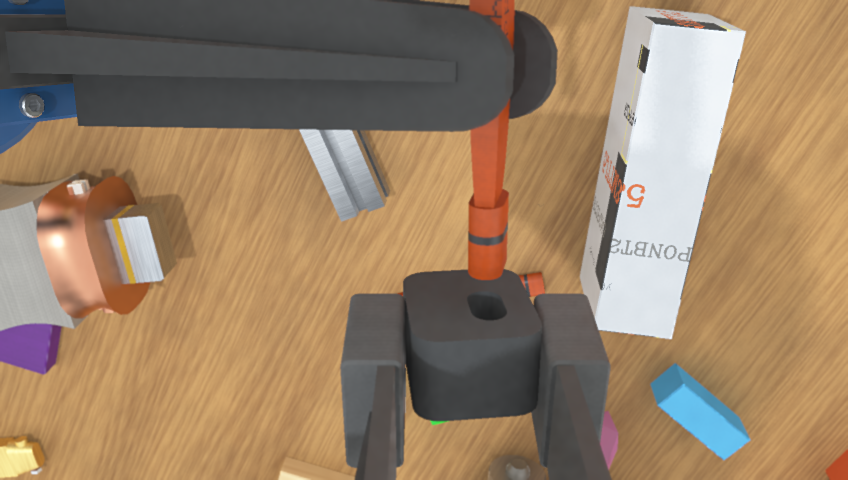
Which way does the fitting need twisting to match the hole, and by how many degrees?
Counterclockwise, 19.8°
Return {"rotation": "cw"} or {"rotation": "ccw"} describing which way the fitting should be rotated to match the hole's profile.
{"rotation": "ccw"}
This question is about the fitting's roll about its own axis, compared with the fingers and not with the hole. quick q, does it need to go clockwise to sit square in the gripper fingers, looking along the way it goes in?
yes
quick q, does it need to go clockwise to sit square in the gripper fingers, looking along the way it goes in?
yes
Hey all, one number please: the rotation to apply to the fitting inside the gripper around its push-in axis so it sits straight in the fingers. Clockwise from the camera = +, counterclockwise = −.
17.4°
